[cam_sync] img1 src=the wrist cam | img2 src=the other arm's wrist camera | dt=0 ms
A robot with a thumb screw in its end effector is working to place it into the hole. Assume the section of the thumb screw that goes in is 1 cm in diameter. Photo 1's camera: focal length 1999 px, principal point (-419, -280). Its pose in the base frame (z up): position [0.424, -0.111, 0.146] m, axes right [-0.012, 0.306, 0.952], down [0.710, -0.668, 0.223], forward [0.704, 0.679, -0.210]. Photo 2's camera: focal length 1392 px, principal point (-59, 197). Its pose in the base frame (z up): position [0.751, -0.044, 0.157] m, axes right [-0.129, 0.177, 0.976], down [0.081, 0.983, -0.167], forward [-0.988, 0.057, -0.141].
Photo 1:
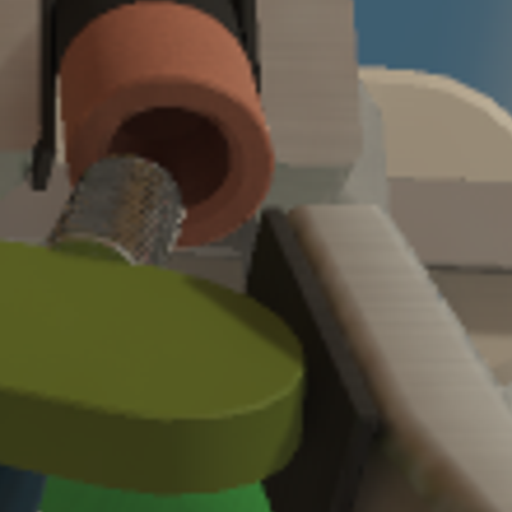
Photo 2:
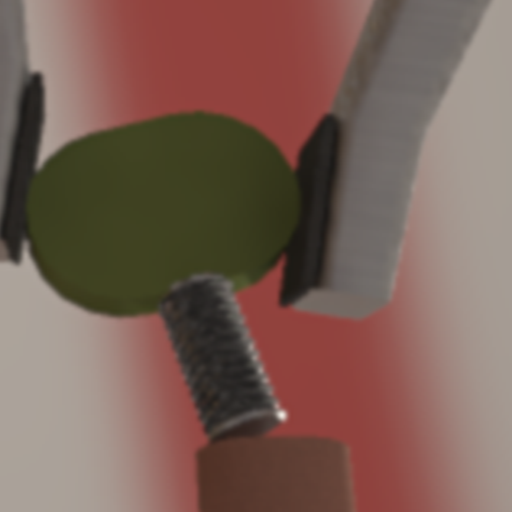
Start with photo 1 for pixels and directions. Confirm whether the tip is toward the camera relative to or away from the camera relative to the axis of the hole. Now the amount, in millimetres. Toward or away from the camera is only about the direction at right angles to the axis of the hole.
Away, 2.6 mm
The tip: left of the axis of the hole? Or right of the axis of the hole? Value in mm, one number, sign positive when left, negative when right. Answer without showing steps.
4.1
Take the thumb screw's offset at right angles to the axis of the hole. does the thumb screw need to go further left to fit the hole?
no
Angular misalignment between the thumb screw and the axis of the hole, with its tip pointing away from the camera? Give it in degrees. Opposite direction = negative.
12
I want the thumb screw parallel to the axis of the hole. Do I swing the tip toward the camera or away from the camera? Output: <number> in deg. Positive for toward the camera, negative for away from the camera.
12
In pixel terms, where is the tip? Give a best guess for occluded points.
(129, 203)
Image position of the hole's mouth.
(169, 165)
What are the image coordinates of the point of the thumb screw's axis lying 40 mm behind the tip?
(34, 407)
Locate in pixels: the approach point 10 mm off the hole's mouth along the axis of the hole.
(181, 227)
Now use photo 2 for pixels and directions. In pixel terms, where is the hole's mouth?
(271, 448)
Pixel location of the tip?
(246, 431)
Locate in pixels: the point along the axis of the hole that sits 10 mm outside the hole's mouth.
(264, 368)
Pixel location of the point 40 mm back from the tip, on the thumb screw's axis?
(138, 156)
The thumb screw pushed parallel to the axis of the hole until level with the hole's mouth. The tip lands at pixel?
(247, 443)
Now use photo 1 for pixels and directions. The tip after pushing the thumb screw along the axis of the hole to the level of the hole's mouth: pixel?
(128, 194)
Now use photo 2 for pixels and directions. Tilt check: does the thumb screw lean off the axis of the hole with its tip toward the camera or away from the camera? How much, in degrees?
Toward, 6 degrees
